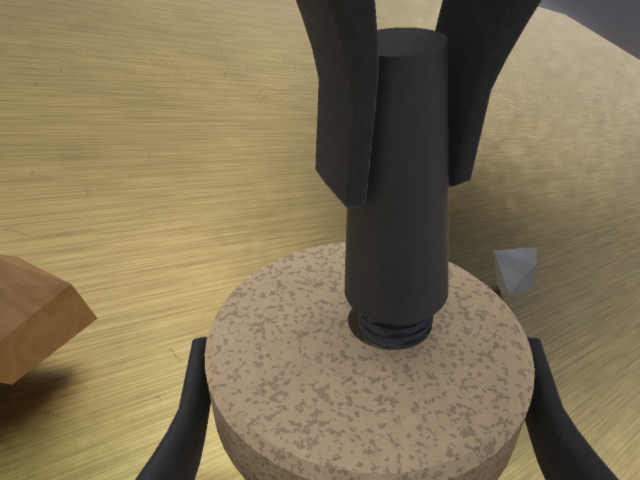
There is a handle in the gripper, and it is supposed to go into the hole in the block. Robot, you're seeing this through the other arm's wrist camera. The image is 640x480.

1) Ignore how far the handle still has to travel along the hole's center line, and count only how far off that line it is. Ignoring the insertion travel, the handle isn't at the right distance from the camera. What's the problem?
It's too close to the camera.
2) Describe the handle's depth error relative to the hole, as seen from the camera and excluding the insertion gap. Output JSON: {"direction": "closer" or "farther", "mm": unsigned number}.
{"direction": "closer", "mm": 1}
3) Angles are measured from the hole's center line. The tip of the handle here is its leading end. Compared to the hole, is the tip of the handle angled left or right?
Right.
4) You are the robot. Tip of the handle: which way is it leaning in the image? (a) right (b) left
a
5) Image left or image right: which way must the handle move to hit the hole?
Image left
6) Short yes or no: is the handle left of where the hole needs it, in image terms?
No
